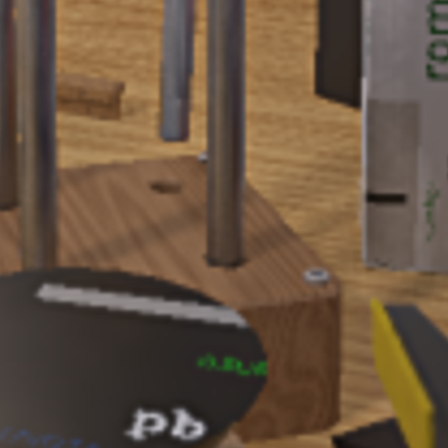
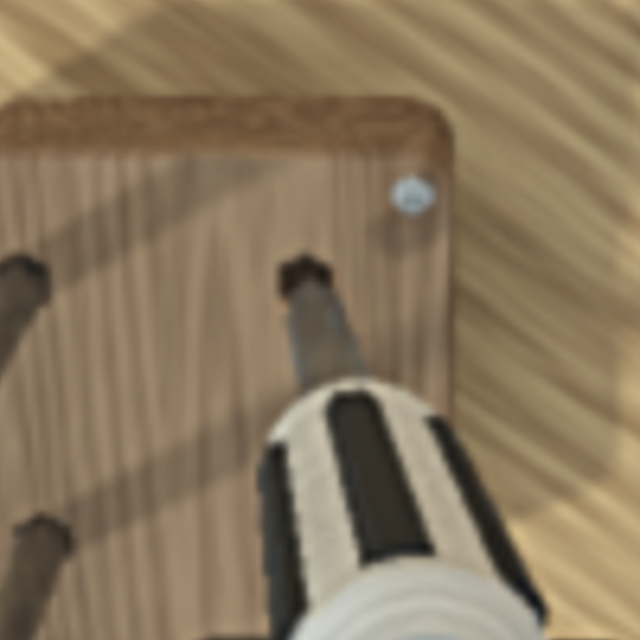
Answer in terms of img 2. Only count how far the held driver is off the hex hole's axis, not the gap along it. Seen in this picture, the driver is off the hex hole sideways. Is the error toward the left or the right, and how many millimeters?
Toward the right, 1.3 mm

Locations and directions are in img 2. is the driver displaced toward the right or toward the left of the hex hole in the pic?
toward the right

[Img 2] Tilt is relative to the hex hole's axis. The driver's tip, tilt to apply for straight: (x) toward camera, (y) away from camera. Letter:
x

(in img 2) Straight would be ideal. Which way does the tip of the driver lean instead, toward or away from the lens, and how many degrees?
Away from the lens, 12°

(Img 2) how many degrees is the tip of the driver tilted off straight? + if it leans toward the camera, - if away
-12°

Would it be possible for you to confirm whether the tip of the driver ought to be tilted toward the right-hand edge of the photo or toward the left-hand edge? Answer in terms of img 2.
It ought to be tilted toward the right-hand edge.
